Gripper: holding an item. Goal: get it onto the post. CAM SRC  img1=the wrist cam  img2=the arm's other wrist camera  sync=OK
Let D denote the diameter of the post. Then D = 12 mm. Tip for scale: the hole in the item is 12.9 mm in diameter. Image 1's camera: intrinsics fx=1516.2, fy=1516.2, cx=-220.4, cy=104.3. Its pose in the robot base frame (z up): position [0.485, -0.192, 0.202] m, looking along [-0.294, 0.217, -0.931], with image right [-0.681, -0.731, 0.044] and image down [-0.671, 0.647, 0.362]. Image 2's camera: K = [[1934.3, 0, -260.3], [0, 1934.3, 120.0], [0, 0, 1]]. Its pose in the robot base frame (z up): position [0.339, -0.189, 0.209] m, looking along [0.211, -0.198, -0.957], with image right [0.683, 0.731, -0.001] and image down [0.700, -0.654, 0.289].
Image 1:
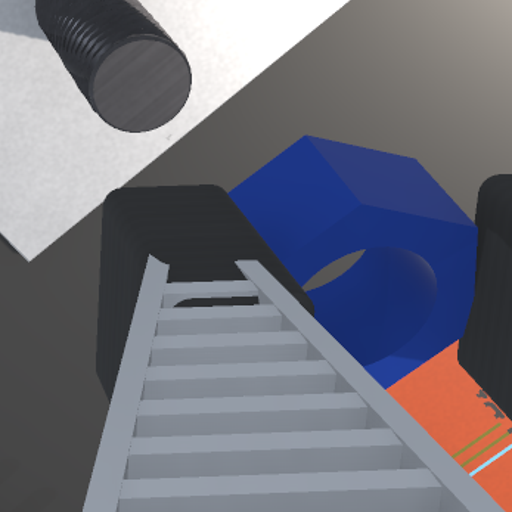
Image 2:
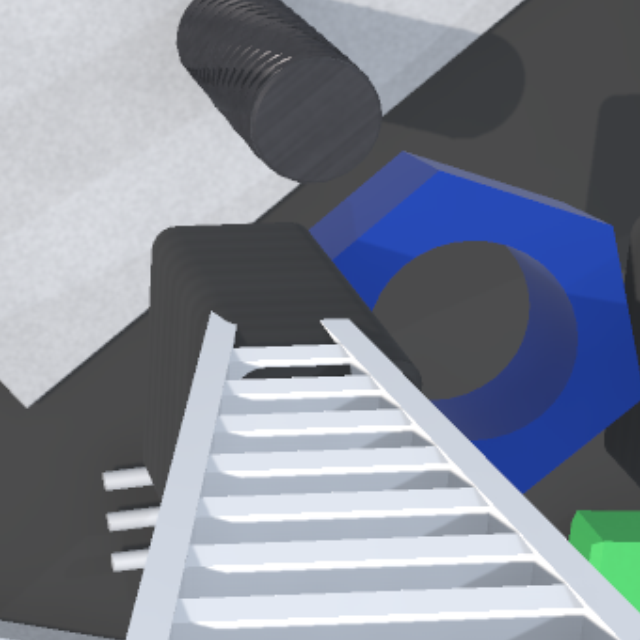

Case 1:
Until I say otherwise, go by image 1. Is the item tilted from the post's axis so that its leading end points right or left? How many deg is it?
Left, 6 degrees
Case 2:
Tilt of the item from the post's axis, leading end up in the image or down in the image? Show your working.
Leading end at (305, 235)
10 mm back along its center line: (359, 308)
If it were straight, that would be at (351, 290)
The difference has a component of 20.2 px down in the image
At about 11.07 px/mm, that's 20.2 / 11.07 = 1.8 mm
Its rear end leans asin(1.8 / 10) = 10° that way, so its leading end points up in the image
So: Up
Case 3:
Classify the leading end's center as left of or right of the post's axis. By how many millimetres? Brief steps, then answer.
Leading end at (305, 235), post at (141, 86)
Gap along the axis ≈ 40.1 mm
Pushed straight on, it lands at (173, 76)
Its miss has a component of 31.2 px right
Scale that way ≈ 8.87 px/mm
Offset = 31.2 / 8.87 = 3.5 mm
So: Right, 3.5 mm
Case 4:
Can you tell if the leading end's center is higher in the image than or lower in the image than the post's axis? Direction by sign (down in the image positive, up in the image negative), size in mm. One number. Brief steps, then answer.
Leading end at (305, 235), post at (141, 86)
Gap along the axis ≈ 40.1 mm
Pushed straight on, it lands at (173, 76)
Its miss has a component of 9.5 px up in the image
Scale that way ≈ 8.44 px/mm
Offset = 9.5 / 8.44 = 1.1 mm
So: -1.1
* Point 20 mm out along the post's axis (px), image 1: (195, 156)
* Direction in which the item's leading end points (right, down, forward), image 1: [-0.15, -0.52, 0.84]
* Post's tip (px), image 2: (317, 122)
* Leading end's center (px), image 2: (432, 308)
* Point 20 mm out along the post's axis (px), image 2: (390, 196)
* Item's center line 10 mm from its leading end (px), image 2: (471, 340)
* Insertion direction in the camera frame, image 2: [0.00, -0.29, 0.96]
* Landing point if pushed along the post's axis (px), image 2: (276, 134)
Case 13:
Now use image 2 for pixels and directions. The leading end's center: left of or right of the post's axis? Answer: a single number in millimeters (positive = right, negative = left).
-3.5
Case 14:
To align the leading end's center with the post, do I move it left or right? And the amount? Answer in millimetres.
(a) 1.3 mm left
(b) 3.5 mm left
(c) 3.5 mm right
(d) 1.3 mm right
c
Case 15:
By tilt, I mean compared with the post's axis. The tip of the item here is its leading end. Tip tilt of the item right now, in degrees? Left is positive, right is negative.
-6°
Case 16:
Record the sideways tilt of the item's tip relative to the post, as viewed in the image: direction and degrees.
Right, 6°
